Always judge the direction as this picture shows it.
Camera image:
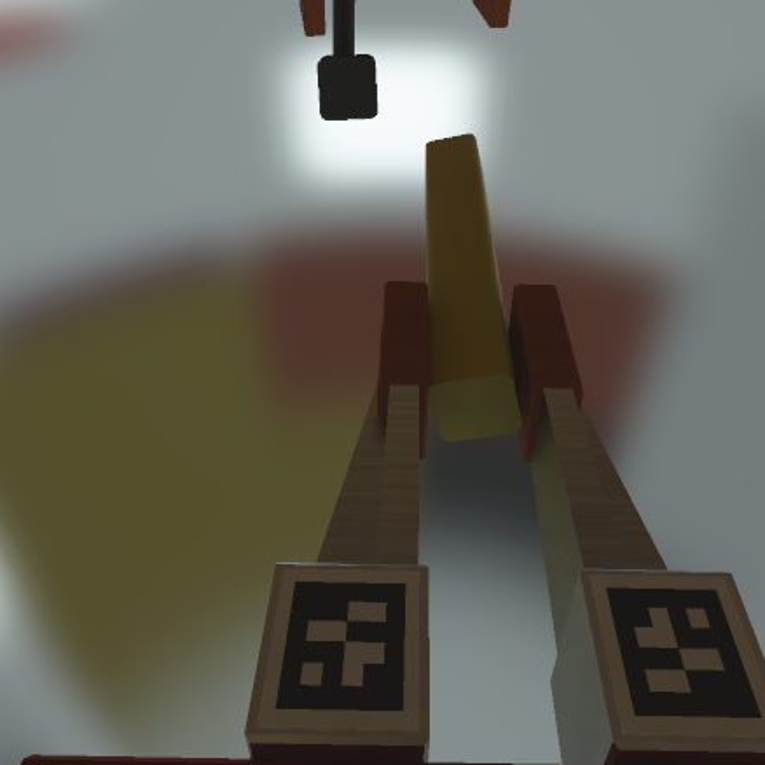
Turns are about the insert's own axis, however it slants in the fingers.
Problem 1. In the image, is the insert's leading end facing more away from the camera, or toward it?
Away
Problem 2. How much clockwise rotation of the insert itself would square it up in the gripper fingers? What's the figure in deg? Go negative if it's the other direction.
14
